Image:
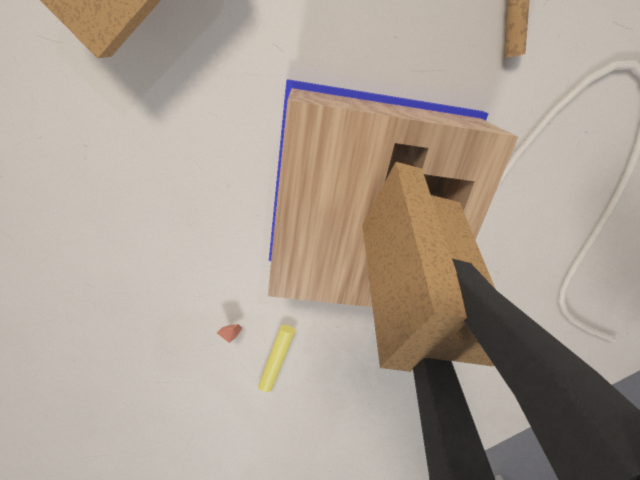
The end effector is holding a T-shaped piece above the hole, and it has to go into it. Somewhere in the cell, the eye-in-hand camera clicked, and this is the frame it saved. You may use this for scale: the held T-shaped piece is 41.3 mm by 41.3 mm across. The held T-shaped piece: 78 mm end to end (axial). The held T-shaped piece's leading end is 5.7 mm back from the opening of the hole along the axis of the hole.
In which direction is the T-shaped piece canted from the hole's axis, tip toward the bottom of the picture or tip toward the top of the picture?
up

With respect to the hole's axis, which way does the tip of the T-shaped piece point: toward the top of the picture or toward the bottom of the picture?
up

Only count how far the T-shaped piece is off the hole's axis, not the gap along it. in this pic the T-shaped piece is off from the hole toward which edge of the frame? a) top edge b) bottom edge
b

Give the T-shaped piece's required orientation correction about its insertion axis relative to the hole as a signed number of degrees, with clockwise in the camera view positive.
-8°

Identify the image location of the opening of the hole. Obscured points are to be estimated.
(426, 193)

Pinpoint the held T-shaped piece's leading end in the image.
(415, 204)

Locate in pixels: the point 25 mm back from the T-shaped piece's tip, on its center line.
(425, 241)

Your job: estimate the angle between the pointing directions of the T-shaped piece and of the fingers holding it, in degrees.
18

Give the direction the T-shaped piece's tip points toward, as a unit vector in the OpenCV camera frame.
[-0.01, -0.73, 0.68]

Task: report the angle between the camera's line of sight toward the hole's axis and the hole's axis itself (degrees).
28

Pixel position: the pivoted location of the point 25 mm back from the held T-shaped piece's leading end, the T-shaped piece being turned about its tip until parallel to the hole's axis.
(429, 227)

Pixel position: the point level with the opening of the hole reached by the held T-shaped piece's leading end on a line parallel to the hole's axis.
(412, 200)

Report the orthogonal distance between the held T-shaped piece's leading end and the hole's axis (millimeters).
7.6
